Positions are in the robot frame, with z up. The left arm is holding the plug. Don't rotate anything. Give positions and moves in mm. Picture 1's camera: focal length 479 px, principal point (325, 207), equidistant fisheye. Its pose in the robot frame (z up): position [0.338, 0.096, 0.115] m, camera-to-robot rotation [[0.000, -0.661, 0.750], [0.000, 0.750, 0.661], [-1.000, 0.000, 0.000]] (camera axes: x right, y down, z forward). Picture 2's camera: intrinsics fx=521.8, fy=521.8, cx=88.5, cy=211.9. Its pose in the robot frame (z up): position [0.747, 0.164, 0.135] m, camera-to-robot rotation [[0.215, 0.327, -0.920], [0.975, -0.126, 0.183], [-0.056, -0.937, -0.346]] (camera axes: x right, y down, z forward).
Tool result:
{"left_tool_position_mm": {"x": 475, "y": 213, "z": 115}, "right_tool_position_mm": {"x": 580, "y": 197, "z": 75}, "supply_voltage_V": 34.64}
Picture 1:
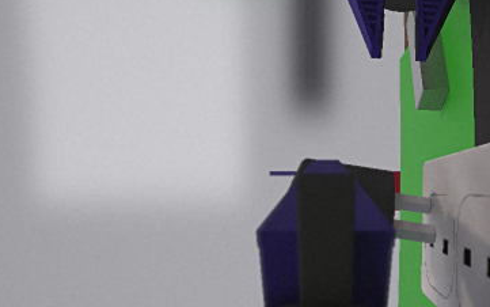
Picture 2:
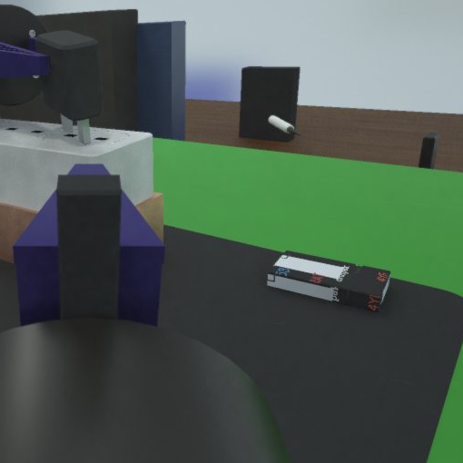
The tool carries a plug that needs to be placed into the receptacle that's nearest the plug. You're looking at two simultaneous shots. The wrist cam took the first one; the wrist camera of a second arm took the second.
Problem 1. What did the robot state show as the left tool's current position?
{"x": 475, "y": 213, "z": 115}
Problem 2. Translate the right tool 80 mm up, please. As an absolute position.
{"x": 580, "y": 197, "z": 155}
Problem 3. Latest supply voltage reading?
34.64 V
